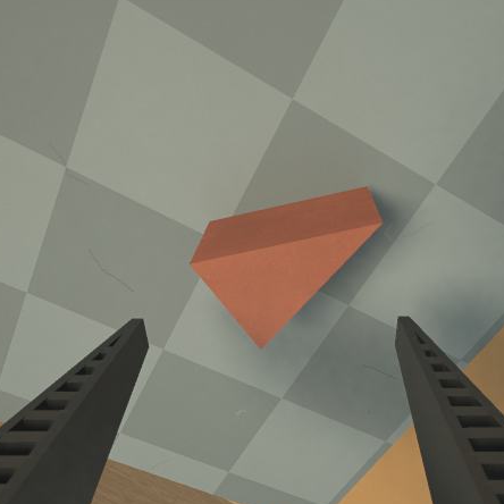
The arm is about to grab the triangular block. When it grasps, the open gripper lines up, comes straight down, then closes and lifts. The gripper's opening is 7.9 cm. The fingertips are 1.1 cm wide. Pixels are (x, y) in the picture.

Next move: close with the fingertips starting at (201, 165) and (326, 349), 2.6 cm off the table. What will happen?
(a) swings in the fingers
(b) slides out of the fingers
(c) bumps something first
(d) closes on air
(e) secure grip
e
